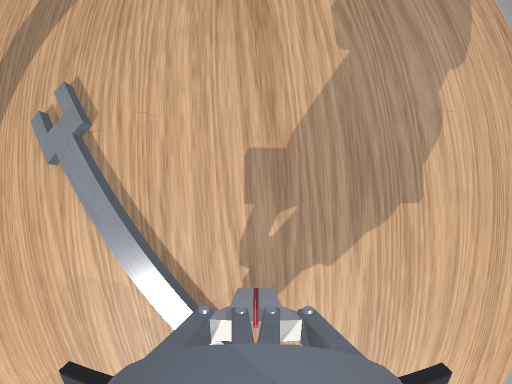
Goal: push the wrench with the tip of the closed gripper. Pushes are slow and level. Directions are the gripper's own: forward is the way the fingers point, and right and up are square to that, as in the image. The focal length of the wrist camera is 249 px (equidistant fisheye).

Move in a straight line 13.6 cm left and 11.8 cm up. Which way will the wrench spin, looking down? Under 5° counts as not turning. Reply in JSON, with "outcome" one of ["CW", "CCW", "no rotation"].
{"outcome": "CCW"}
